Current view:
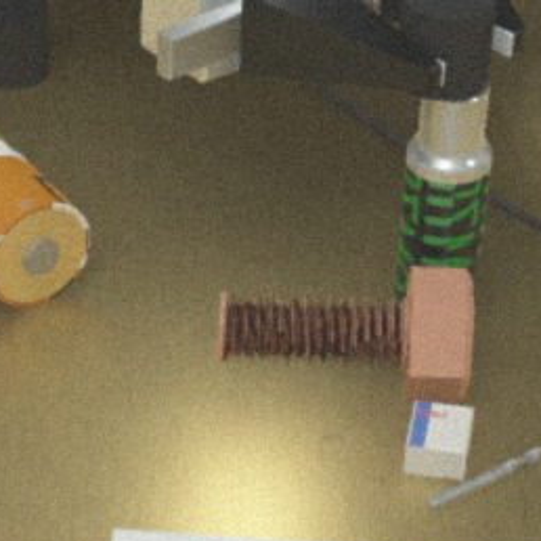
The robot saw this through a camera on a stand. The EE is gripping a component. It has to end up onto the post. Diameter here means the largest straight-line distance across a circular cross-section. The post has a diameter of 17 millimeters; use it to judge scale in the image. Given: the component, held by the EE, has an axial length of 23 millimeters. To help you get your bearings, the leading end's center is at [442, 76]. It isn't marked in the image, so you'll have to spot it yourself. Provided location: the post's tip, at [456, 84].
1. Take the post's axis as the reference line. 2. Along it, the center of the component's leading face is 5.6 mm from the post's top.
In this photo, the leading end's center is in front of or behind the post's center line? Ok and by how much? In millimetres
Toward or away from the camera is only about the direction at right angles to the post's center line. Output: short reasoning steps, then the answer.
Leading end at [442, 76], post at [456, 84]
Gap along the axis ≈ 5.6 mm
Pushed straight on, it lands at [440, 95]
Its miss has a component of 12.2 px toward the viewer
Scale that way ≈ 2.01 px/mm
Offset = 12.2 / 2.01 = 6.1 mm
Answer: 6.1 mm in front

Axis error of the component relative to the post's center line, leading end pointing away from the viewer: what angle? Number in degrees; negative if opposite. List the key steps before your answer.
If it were straight, the component would be seen about 60° from end-on
It's seen about 57° from end-on
Its rear end leans 60 - 57 = 3° toward the viewer, so its leading end points away from the viewer
Answer: +3

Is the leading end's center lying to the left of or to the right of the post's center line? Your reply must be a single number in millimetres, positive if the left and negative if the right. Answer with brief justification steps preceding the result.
Leading end at [442, 76], post at [456, 84]
Gap along the axis ≈ 5.6 mm
Pushed straight on, it lands at [440, 95]
Its miss has a component of 15.0 px to the left
Scale that way ≈ 3.94 px/mm
Offset = 15.0 / 3.94 = 3.8 mm
Answer: +3.8

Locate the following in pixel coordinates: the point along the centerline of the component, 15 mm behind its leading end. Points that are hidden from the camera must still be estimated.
[446, 24]

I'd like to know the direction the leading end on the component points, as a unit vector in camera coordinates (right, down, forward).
[0.04, 0.72, 0.69]

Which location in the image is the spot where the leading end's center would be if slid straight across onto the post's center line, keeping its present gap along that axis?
[458, 65]
